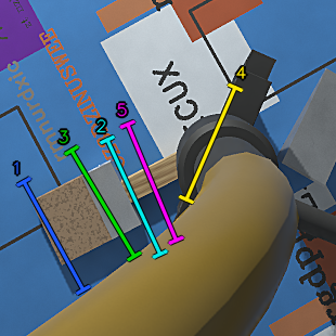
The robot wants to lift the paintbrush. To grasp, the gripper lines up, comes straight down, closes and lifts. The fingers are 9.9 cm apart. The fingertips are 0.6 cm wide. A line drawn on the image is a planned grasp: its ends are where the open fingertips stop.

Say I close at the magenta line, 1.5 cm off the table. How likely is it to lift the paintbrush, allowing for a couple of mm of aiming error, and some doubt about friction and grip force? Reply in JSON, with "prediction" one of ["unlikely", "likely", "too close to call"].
{"prediction": "unlikely"}
